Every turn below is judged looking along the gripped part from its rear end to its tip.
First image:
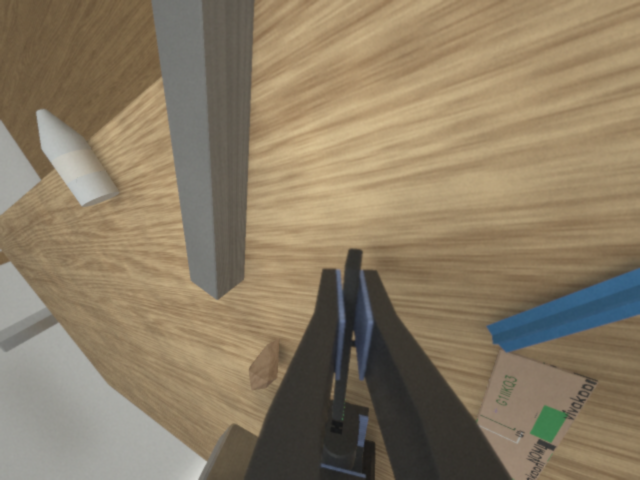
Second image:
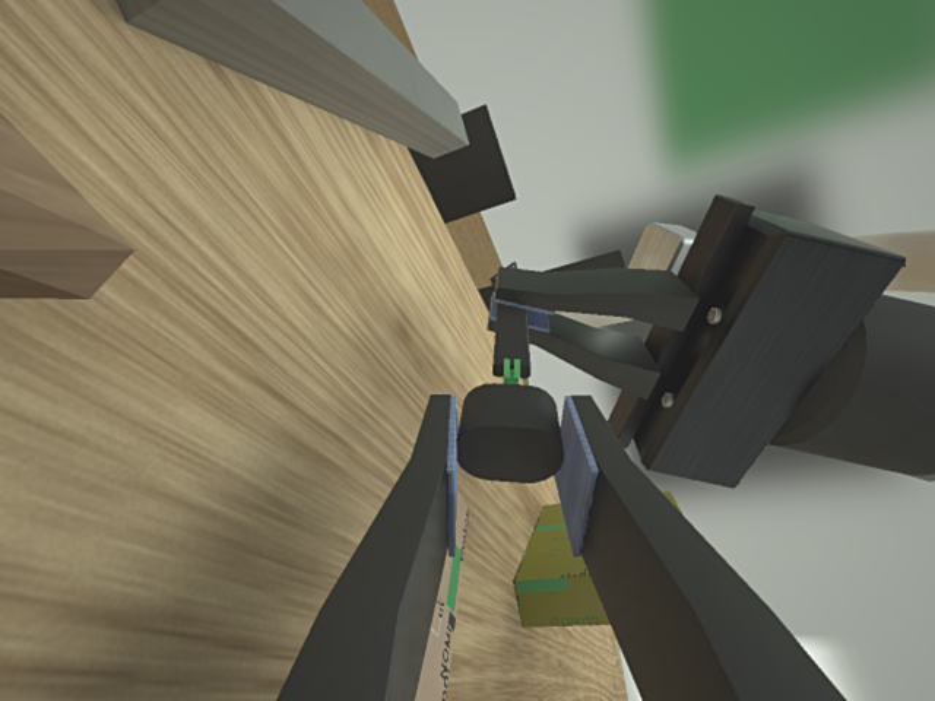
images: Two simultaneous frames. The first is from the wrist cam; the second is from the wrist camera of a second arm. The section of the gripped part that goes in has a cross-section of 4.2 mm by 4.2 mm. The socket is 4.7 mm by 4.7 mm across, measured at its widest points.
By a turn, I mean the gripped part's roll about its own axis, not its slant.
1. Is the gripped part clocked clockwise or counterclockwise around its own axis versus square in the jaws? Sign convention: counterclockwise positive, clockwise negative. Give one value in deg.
-11
